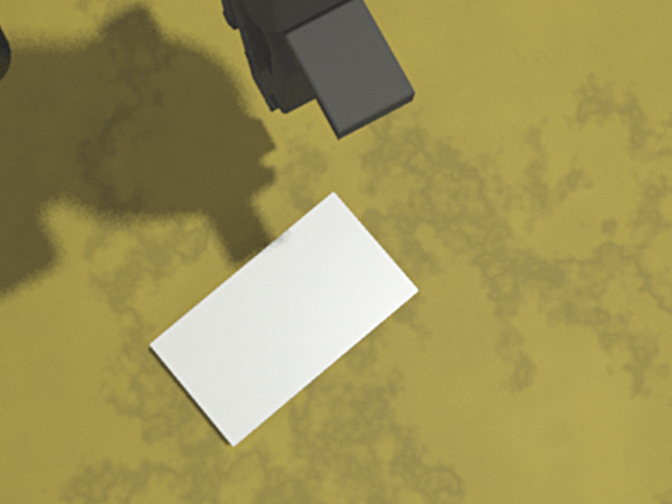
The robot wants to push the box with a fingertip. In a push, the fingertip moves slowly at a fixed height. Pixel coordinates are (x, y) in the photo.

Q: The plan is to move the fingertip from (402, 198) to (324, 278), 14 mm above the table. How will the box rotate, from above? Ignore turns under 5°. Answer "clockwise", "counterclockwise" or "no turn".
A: no turn
